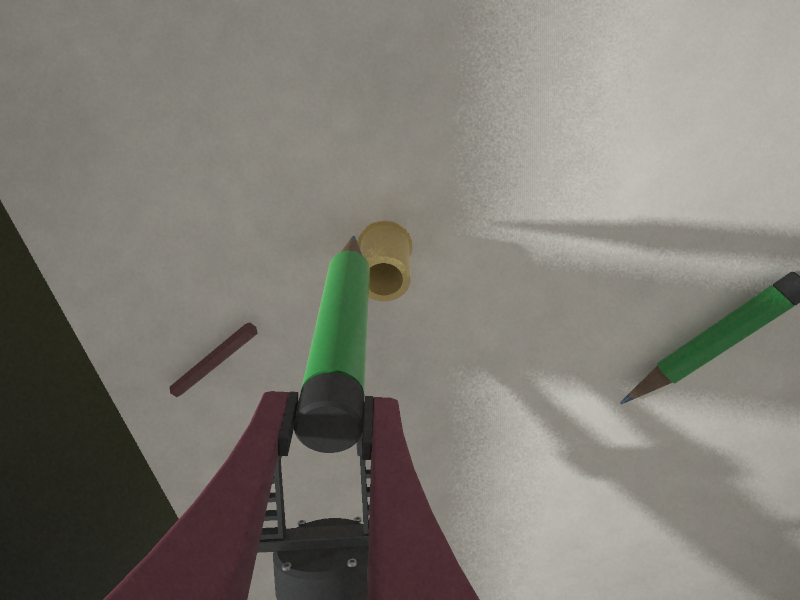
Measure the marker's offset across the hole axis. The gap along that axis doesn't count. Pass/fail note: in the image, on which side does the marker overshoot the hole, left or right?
Left
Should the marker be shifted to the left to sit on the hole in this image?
No
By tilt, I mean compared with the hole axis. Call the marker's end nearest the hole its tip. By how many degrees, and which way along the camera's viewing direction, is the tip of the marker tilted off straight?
7° away from the camera
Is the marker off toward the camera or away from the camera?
toward the camera
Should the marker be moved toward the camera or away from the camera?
away from the camera
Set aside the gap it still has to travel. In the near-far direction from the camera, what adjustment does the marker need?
Move it farther from the camera.
